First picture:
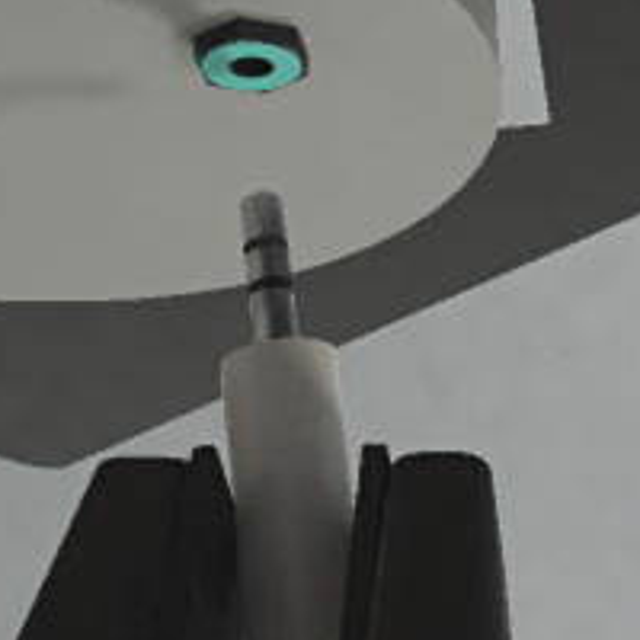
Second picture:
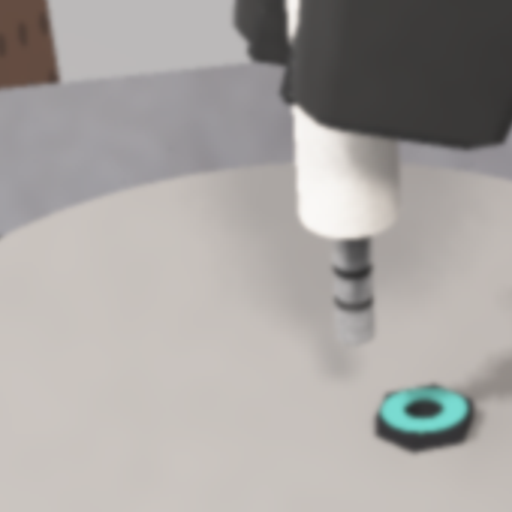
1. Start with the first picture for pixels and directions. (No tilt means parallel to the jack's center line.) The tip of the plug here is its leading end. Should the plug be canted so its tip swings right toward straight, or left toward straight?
Right
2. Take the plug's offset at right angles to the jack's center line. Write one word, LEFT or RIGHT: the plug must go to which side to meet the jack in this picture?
LEFT
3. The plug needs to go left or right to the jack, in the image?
Left
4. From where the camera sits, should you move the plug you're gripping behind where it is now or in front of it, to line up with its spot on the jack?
In front
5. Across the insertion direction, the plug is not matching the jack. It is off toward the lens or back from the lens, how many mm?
Back from the lens, 6 mm.
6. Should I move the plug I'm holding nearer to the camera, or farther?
I should move it nearer.
